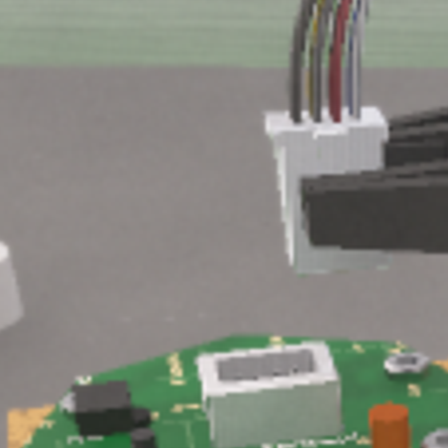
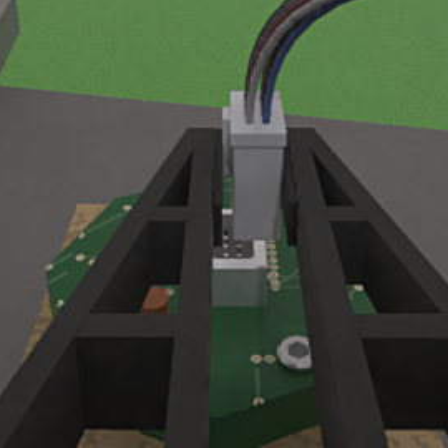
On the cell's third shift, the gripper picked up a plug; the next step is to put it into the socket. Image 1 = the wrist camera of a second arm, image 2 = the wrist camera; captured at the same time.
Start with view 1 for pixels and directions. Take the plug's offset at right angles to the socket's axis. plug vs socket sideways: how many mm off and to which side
11.5 mm, right
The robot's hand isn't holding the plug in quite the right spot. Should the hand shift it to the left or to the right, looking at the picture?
It should shift it to the left.
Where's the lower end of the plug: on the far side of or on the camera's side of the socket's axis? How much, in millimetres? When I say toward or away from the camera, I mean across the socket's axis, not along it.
4.7 mm to the far side
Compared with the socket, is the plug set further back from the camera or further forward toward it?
Further back
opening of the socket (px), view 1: (266, 365)
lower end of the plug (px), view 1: (340, 261)
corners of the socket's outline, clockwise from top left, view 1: (213, 359), (311, 348), (320, 372), (219, 384)
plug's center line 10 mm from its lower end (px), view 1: (332, 189)
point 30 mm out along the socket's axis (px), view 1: (236, 147)
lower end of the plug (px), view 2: (254, 216)
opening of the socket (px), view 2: (232, 235)
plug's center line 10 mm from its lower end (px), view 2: (255, 163)
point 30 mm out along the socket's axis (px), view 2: (232, 89)
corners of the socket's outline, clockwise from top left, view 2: (212, 214), (252, 214), (254, 258), (210, 258)
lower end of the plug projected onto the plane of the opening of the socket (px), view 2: (253, 278)
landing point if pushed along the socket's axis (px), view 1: (349, 345)
